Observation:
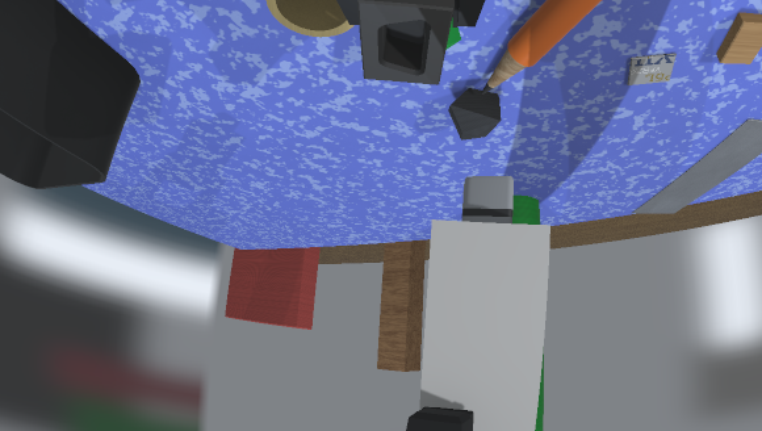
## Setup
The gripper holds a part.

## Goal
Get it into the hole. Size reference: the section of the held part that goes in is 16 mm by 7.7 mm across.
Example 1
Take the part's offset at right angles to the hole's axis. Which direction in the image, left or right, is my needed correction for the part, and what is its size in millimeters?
Left, 16 mm

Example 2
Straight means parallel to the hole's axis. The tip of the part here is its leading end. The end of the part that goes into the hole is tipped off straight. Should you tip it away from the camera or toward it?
away

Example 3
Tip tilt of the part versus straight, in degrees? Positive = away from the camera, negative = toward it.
-10.0°

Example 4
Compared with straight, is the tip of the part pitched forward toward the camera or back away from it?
The tip is pitched forward toward the camera.

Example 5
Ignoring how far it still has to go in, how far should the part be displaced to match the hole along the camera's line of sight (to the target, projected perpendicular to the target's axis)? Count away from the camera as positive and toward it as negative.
-2 mm

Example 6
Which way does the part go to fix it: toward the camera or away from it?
Toward the camera, 2 mm.

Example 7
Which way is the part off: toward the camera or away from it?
Away from the camera, 2 mm.
